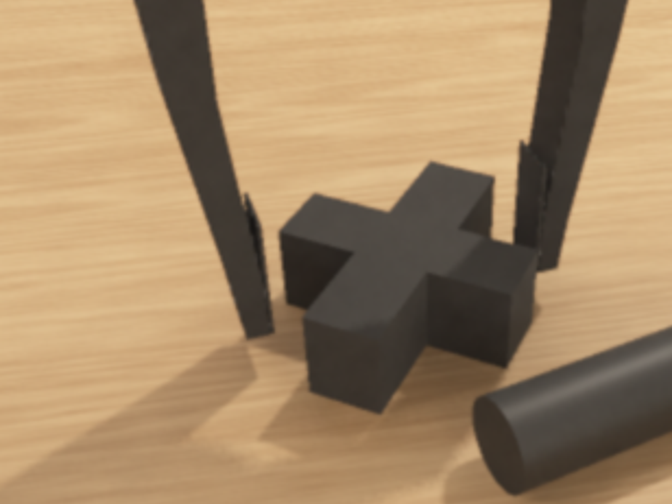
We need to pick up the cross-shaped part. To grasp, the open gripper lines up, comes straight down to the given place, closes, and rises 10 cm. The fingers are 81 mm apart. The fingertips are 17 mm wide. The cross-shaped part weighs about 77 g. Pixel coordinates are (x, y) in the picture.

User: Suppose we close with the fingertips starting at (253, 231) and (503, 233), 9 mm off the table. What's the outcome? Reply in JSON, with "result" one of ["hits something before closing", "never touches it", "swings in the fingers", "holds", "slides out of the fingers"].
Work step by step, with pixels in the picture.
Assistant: Way in: clear.
The fingers overlap it by 19 mm from their tips.
Width at the pads: 23 mm
Once gripped, the pads press on it head-on.
Weight: about 77 g
Center of mass: (407, 278), 29 mm horizontally from the middle of where it's gripped
The pads can hold that.
Answer: {"result": "holds"}
